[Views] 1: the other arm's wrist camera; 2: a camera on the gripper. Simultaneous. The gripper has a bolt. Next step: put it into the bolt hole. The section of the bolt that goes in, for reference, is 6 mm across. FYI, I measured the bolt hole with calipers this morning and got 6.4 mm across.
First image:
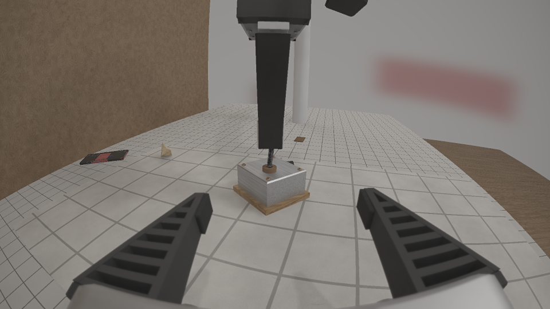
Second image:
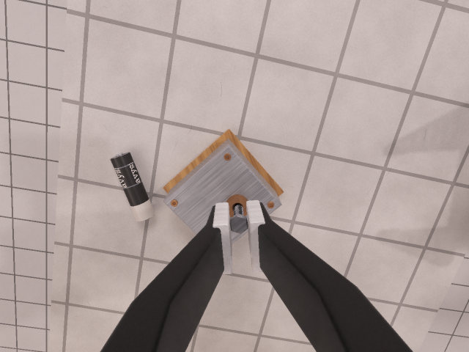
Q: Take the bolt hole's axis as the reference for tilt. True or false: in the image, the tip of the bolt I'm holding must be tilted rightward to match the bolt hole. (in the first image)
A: True
